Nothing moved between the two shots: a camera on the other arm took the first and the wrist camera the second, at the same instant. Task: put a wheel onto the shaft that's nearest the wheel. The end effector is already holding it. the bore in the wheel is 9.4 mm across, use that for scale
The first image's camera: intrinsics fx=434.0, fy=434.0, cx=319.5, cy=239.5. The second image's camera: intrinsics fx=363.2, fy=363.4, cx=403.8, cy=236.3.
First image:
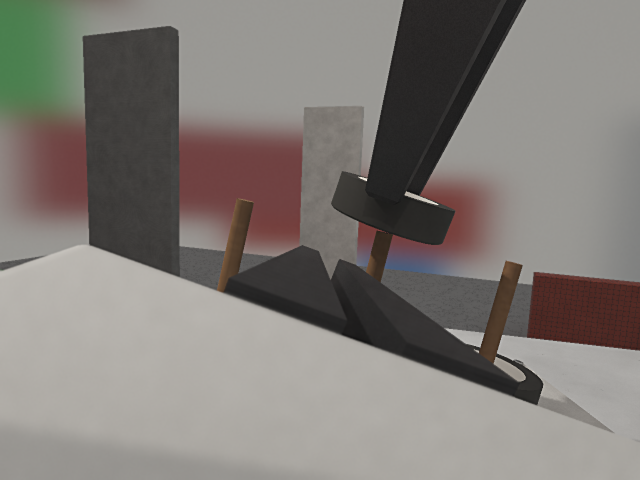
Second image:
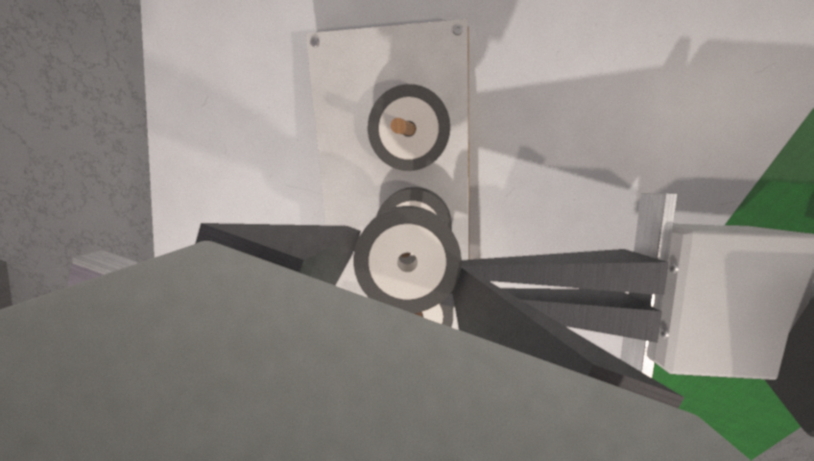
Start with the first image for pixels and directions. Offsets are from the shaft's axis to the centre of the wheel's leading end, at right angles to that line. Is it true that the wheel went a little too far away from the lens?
No
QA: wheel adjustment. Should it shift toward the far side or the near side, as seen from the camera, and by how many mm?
Far side, 2.1 mm
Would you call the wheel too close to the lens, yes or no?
Yes
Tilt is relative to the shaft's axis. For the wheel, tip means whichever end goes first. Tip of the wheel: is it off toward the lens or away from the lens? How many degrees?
Away from the lens, 5.0°
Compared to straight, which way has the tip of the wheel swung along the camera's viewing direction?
Away from the camera
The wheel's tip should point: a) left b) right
b
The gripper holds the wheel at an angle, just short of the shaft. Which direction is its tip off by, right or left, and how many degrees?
Left, 5.9 degrees
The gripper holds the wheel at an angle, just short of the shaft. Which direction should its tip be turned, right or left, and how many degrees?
Right, 5.9 degrees
